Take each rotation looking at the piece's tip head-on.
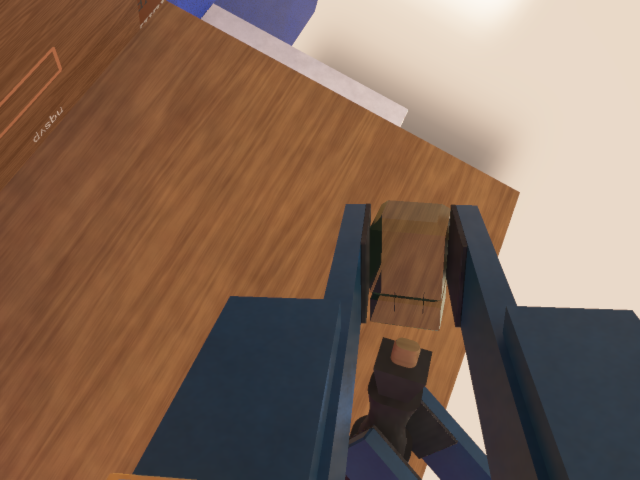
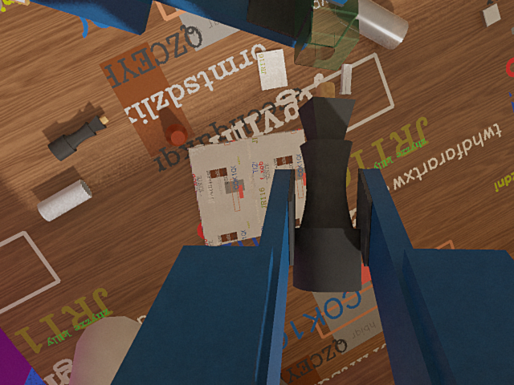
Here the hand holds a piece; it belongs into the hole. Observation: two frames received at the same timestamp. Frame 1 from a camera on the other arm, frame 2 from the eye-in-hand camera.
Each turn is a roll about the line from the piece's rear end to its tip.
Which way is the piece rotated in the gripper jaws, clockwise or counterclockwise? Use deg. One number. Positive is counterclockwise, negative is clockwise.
18

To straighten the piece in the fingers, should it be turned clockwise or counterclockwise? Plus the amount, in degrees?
18° clockwise
